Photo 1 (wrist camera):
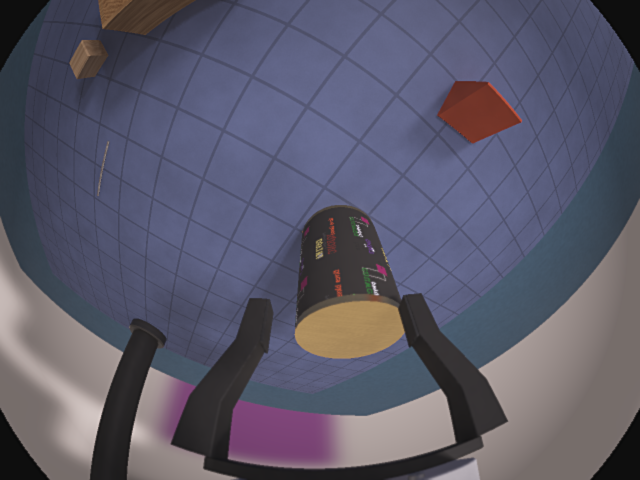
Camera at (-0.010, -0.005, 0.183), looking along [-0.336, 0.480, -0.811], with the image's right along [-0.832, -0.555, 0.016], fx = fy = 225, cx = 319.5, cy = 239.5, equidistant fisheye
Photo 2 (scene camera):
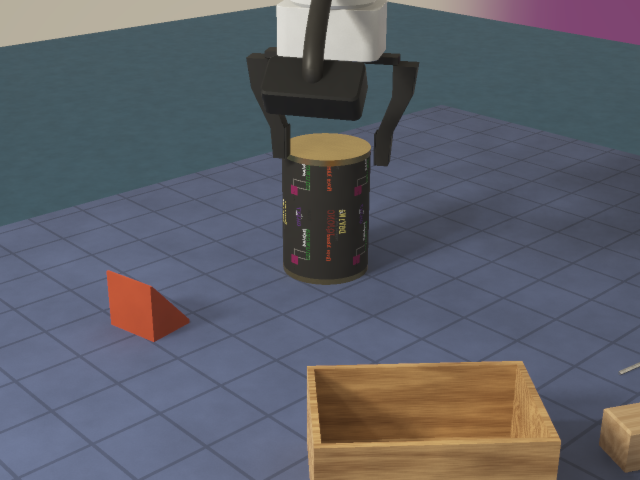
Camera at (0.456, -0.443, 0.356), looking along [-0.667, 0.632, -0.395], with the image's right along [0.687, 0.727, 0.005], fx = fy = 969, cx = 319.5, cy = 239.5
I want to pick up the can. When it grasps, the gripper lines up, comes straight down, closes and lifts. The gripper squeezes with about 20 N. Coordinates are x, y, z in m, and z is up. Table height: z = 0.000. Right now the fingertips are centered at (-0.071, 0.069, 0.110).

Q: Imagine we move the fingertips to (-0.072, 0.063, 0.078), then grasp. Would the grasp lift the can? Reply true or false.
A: false

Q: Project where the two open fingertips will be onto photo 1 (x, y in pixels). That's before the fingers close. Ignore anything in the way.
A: (284, 260) and (394, 258)

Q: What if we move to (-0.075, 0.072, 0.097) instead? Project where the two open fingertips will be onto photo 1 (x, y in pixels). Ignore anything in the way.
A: (278, 294) and (394, 290)

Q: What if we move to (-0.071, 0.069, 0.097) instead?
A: (274, 288) and (394, 285)
